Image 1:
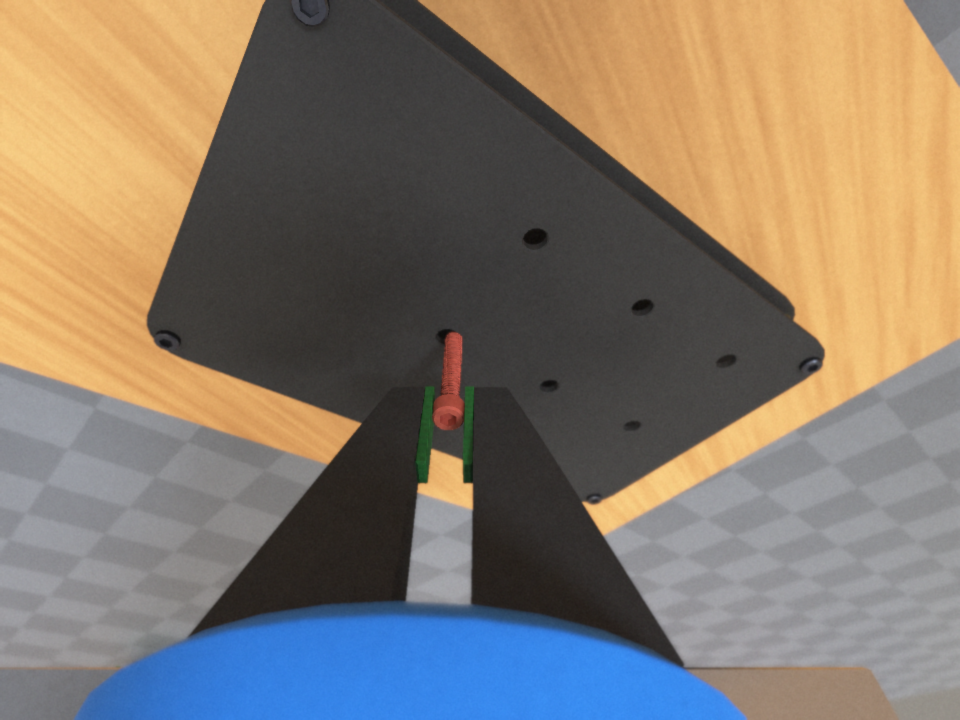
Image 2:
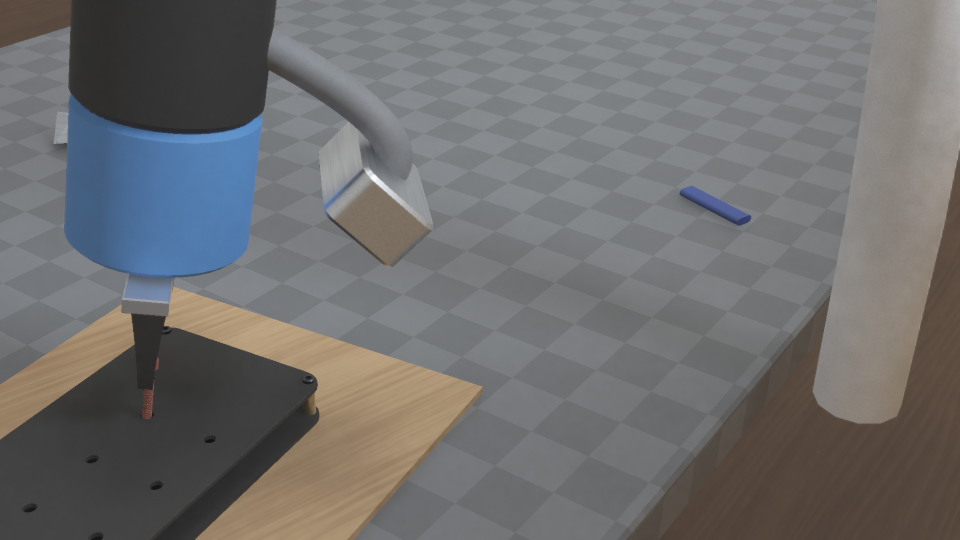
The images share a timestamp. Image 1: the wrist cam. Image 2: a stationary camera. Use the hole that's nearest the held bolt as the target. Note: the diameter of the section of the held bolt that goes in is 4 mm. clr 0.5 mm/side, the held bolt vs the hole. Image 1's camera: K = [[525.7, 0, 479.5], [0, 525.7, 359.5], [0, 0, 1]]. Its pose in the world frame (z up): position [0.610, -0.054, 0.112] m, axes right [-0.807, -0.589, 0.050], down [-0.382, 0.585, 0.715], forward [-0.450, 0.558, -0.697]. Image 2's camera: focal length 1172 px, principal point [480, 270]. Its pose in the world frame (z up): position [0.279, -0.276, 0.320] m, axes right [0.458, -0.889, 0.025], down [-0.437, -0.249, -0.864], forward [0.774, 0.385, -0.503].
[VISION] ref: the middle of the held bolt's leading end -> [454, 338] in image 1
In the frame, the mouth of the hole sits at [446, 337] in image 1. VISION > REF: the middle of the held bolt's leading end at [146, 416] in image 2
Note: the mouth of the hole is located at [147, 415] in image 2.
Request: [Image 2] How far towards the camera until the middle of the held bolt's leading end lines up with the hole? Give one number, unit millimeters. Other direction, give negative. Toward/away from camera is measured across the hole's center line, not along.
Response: -2
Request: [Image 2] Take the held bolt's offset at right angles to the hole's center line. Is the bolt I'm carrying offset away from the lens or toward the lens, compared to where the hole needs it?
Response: It's offset toward the lens.
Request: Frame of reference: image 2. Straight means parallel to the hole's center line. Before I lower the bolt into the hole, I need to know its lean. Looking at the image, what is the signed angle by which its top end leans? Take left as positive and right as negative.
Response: -10°
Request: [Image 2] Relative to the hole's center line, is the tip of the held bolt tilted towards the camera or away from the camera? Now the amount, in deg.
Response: towards, 1°
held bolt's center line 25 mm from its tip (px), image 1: [448, 410]
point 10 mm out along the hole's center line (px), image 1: [447, 368]
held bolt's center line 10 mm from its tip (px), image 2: [148, 396]
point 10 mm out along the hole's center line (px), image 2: [144, 395]
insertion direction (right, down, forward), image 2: [-0.02, 0.86, 0.50]
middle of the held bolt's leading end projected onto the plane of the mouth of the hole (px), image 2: [146, 417]
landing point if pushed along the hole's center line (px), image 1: [454, 337]
